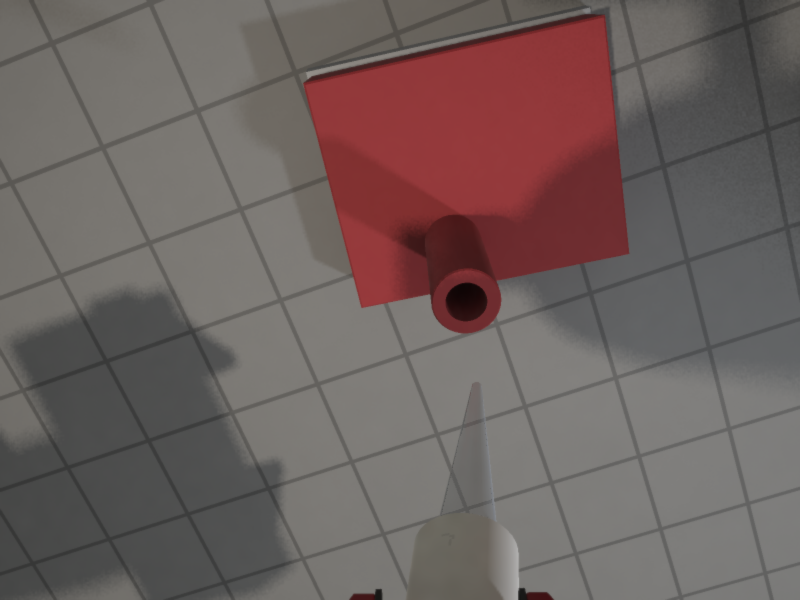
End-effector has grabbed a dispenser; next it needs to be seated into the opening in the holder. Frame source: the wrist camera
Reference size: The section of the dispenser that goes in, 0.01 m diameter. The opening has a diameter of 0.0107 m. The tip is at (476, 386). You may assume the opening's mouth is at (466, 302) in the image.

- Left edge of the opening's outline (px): (445, 306)
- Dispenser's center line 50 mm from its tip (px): (463, 589)
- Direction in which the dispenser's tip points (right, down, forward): [0.12, -0.48, 0.87]
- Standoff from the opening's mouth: 40.3 mm
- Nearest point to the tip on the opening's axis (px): (483, 378)
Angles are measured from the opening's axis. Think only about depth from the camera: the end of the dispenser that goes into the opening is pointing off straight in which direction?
Toward the camera
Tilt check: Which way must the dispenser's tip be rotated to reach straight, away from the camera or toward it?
The tip must be rotated 5° away from the camera.
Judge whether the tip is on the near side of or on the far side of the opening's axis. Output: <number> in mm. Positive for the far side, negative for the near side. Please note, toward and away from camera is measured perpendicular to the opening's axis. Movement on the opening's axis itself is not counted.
1.4
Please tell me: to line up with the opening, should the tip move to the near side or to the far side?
Near side
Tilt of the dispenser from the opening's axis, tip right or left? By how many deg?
Right, 9°
